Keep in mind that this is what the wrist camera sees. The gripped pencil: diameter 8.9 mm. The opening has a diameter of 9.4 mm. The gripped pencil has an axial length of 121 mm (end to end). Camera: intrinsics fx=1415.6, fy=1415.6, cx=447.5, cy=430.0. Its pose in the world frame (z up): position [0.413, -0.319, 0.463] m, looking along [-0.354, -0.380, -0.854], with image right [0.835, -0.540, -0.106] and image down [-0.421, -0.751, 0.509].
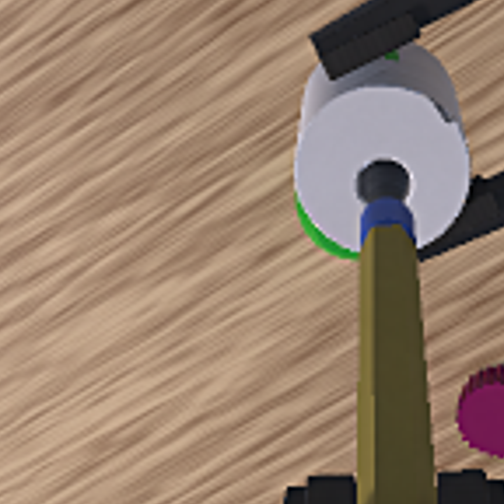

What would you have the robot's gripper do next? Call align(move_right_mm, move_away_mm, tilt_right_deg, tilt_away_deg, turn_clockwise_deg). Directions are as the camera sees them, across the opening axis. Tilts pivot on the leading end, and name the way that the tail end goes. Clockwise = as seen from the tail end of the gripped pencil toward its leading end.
align(-0.1, 0.1, 0, 0, 0)

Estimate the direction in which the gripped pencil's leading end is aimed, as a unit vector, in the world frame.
[-0.15, 0.05, -0.99]

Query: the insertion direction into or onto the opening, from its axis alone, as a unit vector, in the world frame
[-0.15, 0.05, -0.99]

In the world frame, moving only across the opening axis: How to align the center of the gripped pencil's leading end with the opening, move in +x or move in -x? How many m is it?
0.000 m
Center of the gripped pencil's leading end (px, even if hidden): (387, 221)
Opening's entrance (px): (384, 185)
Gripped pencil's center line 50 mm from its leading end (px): (391, 351)
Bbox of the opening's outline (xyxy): [358, 159, 411, 210]
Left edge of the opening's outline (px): (358, 186)
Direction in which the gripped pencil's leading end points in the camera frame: [-0.05, -0.48, 0.88]
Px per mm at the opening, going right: 5.7
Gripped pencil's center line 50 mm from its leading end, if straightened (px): (392, 352)
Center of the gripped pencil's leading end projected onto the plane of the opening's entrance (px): (385, 184)
